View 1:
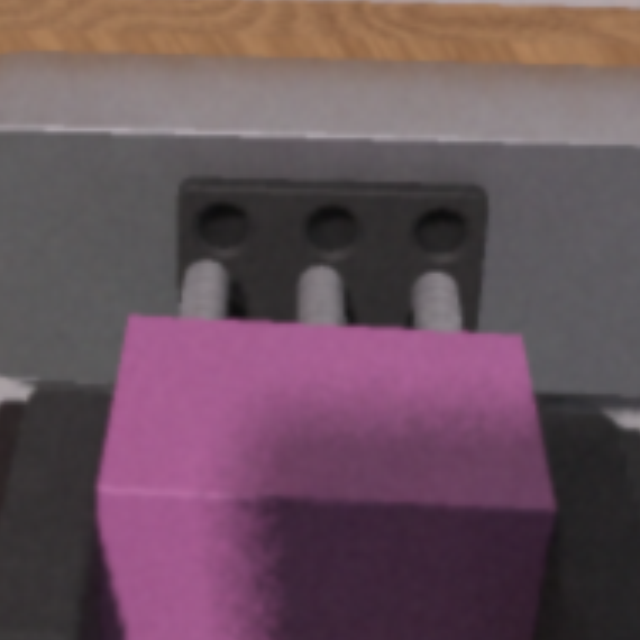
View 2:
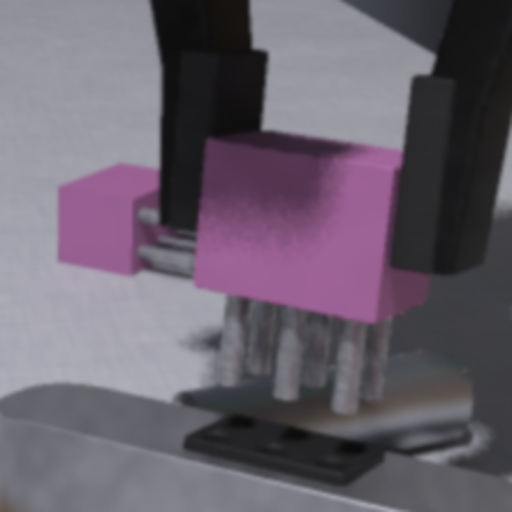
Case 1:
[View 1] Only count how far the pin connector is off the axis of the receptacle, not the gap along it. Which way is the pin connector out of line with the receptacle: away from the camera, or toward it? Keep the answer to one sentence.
It is out of line away from the camera.

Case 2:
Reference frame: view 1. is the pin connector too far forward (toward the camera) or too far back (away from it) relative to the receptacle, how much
too far back, 0.8 mm

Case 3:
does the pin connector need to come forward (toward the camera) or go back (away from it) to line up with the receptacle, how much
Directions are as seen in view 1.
forward, 0.8 mm

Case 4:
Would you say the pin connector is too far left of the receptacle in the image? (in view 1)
Yes

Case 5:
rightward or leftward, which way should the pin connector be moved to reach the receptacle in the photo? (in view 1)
rightward
